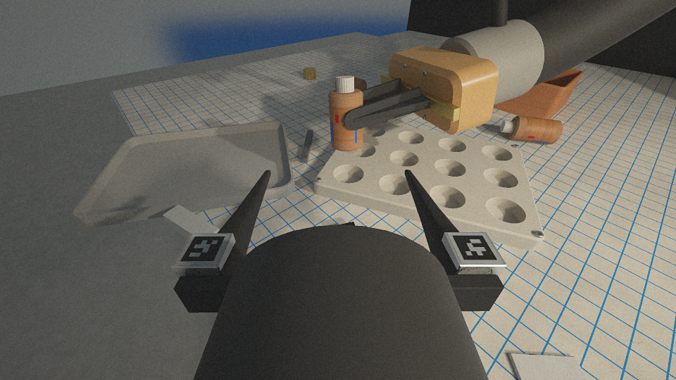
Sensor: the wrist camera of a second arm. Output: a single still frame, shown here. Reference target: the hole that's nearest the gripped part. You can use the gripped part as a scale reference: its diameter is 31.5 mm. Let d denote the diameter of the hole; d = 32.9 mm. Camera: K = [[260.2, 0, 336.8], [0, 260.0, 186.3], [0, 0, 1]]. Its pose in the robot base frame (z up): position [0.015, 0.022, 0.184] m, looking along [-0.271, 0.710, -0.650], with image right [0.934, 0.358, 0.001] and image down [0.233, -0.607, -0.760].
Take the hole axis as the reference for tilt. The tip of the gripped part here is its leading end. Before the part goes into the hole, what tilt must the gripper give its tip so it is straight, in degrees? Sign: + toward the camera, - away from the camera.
-10°

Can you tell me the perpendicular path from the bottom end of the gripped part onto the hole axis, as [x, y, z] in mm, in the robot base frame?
[3.5, -3.8, 0.0]

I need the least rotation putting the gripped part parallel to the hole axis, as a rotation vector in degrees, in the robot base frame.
[8, 6, 0]

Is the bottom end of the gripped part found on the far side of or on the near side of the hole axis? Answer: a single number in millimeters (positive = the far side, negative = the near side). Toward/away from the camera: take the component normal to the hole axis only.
4.7

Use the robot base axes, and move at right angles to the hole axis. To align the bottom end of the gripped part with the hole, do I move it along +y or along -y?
-y

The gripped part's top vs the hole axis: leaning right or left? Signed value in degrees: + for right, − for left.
-3

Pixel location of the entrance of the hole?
(348, 173)

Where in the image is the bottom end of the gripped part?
(347, 146)

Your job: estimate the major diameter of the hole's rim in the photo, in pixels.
31 px

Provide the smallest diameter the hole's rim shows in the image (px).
19 px

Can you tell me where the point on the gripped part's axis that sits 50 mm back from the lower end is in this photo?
(345, 94)

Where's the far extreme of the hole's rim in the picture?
(348, 164)

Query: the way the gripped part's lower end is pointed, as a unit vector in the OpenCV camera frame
[0.05, 0.86, 0.51]

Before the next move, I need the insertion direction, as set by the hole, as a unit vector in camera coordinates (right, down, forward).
[0.00, 0.76, 0.65]

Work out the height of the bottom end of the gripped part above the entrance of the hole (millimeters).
30.8 mm

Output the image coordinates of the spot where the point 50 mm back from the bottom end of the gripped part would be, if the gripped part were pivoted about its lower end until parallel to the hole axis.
(348, 96)

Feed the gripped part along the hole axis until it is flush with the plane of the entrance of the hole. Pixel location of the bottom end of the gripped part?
(346, 170)
